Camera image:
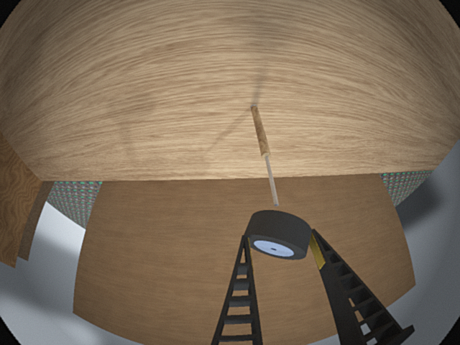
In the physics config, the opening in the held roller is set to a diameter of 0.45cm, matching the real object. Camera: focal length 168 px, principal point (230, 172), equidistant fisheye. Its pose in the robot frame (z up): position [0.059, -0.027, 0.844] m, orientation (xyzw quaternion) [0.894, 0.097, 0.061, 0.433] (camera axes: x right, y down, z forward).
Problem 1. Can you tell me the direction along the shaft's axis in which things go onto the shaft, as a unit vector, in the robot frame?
[0.00, 0.00, -1.00]
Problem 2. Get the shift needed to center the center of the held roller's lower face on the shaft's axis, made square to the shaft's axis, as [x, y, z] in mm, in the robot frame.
[-1.0, 0.3, 0.0]
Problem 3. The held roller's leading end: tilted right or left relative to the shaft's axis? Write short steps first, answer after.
Leading end at (280, 225)
10 mm back along its center line: (277, 238)
If it were straight, that would be at (282, 238)
The difference has a component of 5.6 px left
At about 1.4 px/mm, that's 5.6 / 1.4 = 4.0 mm
Its tail end leans asin(4.0 / 10) = 24° that way, so its leading end points right
Answer: Right
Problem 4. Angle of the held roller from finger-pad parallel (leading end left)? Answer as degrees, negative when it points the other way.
-25
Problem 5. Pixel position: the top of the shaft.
(276, 205)
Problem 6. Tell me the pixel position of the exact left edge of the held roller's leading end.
(252, 220)
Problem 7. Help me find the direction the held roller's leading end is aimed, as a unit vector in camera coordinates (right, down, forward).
[0.40, -0.73, 0.56]
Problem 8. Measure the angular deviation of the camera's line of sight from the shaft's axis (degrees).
65°
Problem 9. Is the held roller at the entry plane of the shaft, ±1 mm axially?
No
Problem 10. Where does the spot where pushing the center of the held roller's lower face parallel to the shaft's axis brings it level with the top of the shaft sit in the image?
(277, 206)
